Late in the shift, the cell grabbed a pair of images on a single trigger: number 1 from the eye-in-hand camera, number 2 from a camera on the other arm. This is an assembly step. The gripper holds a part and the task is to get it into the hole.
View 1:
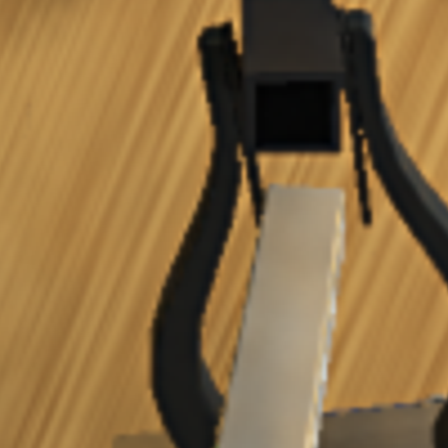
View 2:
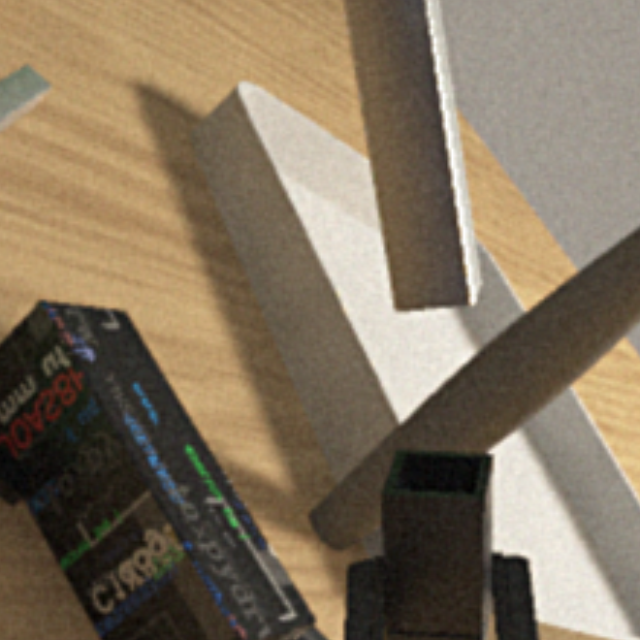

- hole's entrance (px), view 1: (294, 114)
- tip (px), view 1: (304, 219)
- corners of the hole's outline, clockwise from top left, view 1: (255, 82), (333, 81), (331, 146), (255, 146)
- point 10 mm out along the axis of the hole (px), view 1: (297, 154)
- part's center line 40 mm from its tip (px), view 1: (272, 419)
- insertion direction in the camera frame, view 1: [0.02, -0.62, 0.78]
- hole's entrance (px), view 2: (439, 473)
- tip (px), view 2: (438, 297)
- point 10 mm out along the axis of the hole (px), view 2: (438, 404)
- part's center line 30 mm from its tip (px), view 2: (401, 59)
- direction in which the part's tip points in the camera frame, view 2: [0.16, 0.95, 0.27]
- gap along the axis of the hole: 24.7 mm
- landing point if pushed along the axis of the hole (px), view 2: (439, 473)
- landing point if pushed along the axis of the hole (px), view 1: (294, 115)
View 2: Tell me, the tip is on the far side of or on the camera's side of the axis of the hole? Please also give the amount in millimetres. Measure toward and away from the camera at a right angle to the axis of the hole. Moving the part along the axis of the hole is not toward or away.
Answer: camera's side, 0.1 mm
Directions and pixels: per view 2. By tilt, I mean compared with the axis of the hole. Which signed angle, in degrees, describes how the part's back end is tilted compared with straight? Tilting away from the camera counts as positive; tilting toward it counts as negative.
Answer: +3.2°
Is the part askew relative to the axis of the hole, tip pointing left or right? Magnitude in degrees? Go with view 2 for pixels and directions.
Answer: right, 7.8°
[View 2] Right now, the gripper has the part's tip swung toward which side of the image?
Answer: Right
